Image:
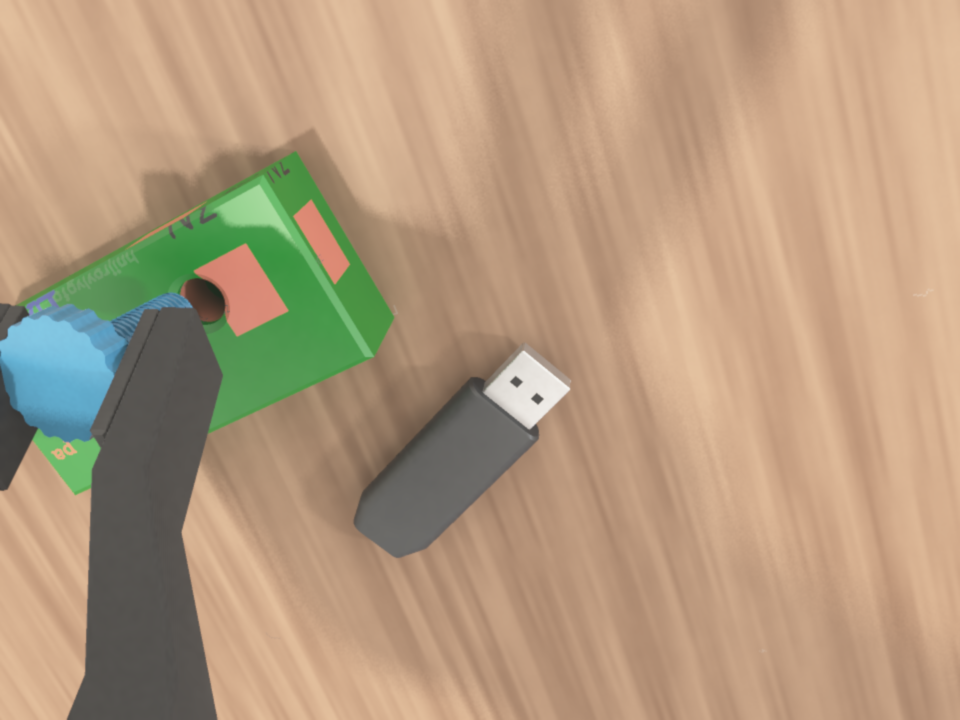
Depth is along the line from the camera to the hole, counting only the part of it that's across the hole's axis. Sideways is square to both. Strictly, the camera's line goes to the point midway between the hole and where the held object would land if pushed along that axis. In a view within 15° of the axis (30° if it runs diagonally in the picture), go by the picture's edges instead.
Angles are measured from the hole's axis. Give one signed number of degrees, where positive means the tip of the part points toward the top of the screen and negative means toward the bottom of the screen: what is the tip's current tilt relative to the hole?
-7.7
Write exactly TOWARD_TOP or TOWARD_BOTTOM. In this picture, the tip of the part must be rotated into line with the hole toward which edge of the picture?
TOWARD_TOP
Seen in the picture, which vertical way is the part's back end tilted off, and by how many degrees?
Up, 7.7°
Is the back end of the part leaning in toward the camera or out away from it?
away
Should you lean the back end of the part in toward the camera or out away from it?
toward
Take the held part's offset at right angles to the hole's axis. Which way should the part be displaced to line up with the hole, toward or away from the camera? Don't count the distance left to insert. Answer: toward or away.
toward
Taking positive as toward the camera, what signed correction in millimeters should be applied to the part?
+1.9 mm
